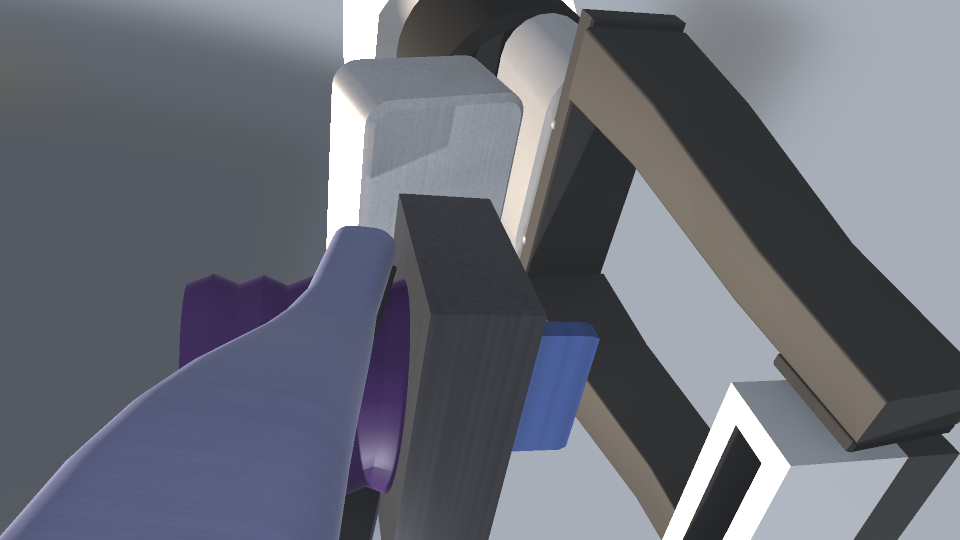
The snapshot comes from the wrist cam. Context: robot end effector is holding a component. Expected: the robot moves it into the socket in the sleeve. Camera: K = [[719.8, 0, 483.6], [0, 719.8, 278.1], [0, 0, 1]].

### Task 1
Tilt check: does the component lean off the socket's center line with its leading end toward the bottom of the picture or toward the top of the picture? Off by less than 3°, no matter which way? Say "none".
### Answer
none
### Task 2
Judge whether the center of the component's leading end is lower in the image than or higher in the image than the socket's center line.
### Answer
higher
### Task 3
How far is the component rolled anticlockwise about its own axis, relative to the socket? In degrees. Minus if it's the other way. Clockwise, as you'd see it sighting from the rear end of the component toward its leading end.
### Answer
+2
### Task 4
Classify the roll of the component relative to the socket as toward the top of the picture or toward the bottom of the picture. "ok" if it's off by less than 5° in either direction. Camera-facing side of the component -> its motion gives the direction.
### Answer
ok
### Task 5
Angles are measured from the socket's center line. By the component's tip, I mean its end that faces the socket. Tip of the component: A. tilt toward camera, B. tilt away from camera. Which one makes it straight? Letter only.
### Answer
A
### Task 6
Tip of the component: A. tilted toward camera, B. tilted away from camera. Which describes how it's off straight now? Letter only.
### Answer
B
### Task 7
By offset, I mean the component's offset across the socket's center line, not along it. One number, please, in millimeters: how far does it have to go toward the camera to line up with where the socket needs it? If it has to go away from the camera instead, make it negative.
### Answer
+18.6 mm
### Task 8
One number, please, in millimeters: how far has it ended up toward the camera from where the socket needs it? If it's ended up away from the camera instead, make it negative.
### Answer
-18.6 mm
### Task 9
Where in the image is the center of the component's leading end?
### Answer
(578, 388)
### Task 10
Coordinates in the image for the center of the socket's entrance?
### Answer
(715, 511)
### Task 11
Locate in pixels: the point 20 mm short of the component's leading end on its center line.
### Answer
(472, 389)
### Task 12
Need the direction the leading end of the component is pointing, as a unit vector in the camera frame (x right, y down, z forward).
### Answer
[0.96, 0.03, 0.27]
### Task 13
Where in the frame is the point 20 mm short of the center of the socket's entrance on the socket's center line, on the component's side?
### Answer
(596, 522)
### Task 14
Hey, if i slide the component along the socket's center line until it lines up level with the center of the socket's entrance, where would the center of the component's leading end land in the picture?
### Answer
(645, 385)
